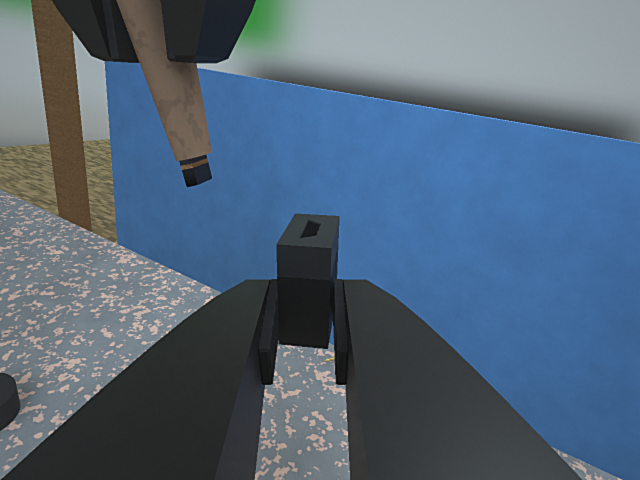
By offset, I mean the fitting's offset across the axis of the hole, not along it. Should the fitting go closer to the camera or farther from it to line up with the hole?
Closer

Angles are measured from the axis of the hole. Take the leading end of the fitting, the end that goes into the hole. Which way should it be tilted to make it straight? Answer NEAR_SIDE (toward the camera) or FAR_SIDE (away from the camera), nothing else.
FAR_SIDE

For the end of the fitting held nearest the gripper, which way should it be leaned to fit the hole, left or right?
right

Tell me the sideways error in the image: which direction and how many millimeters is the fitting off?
Left, 25.9 mm
